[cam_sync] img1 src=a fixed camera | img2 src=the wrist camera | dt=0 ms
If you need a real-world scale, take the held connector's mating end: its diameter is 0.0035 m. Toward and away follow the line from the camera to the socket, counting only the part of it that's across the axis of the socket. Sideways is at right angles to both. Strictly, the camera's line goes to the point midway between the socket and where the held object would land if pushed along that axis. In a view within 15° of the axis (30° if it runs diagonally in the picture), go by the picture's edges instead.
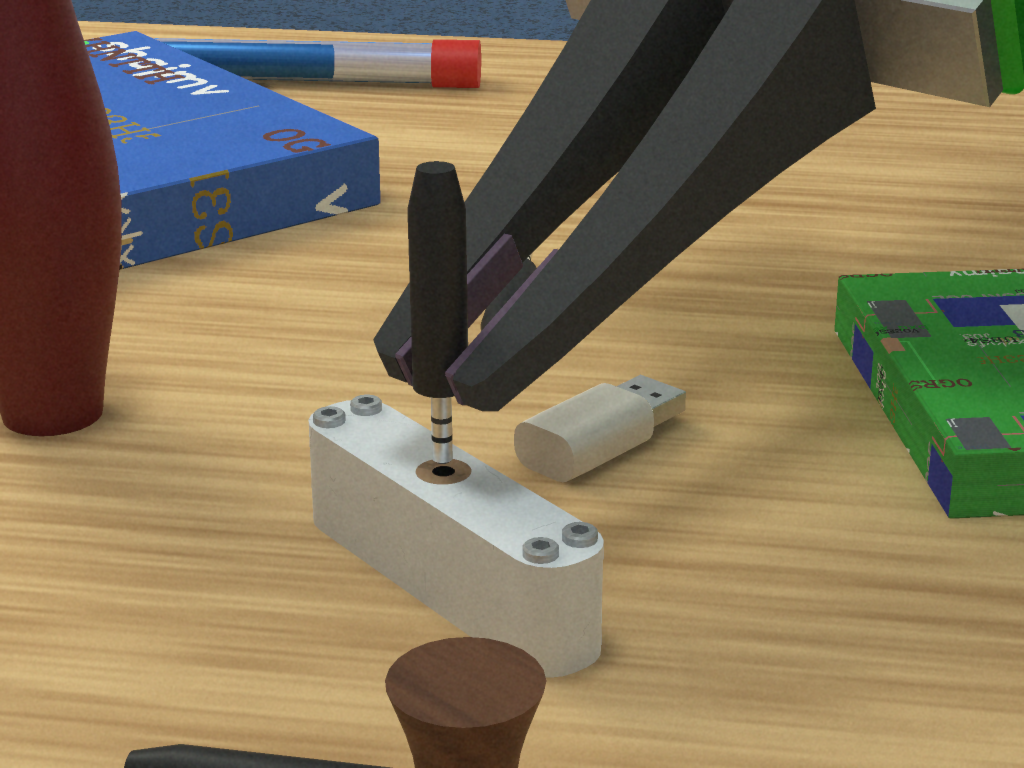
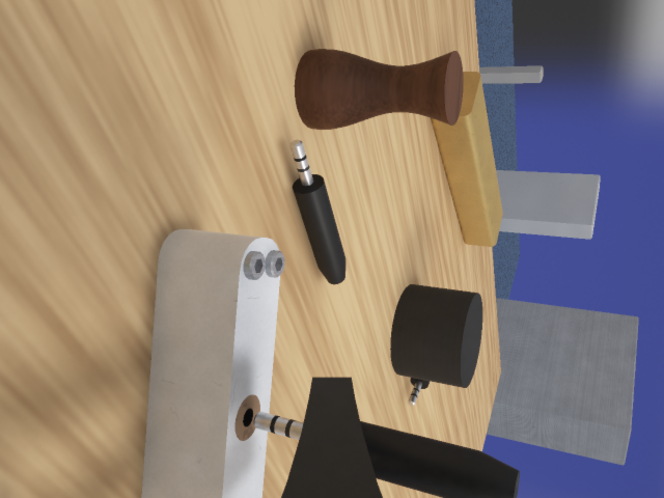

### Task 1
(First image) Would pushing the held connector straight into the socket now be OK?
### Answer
Yes. It's lined up and straight, so slide it straight in.
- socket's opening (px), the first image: (443, 471)
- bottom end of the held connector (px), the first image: (442, 460)
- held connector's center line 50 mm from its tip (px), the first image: (435, 180)
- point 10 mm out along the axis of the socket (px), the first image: (442, 418)
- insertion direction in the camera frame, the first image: [0.00, 0.91, 0.42]
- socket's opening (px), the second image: (248, 417)
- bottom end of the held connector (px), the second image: (256, 419)
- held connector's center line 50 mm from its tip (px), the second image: (503, 485)
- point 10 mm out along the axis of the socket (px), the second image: (289, 428)
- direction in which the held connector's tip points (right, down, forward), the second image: [-0.90, -0.11, 0.42]
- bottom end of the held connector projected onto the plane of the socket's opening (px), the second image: (248, 417)
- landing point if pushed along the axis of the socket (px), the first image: (442, 471)
